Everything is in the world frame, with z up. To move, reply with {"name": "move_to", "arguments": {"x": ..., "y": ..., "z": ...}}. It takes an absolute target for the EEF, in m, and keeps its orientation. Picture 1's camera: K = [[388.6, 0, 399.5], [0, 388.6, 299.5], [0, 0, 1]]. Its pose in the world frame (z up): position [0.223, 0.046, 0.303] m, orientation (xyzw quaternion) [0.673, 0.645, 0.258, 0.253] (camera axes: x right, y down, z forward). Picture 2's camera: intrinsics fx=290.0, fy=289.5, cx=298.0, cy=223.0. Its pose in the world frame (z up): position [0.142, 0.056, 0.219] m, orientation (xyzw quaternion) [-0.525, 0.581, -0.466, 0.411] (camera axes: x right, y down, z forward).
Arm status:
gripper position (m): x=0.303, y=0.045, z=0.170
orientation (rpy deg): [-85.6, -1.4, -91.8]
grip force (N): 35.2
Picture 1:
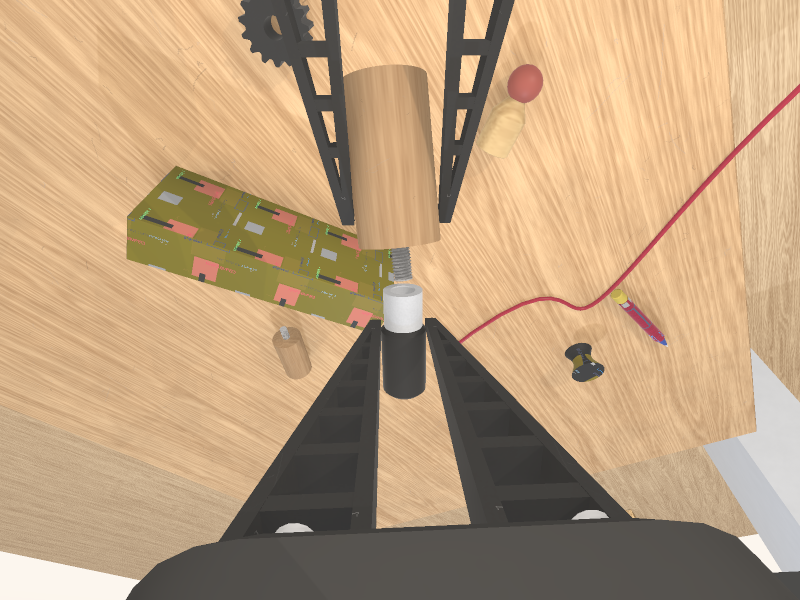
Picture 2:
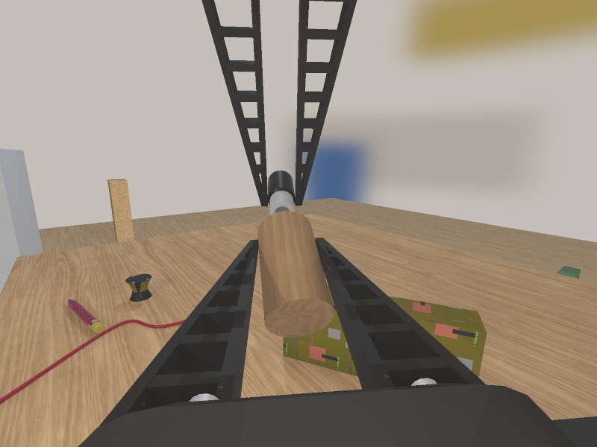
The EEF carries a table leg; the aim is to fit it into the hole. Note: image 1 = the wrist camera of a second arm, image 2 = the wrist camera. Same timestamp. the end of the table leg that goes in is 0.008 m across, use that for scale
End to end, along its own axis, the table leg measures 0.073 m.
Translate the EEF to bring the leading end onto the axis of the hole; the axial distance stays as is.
{"name": "move_to", "arguments": {"x": 0.303, "y": 0.045, "z": 0.170}}
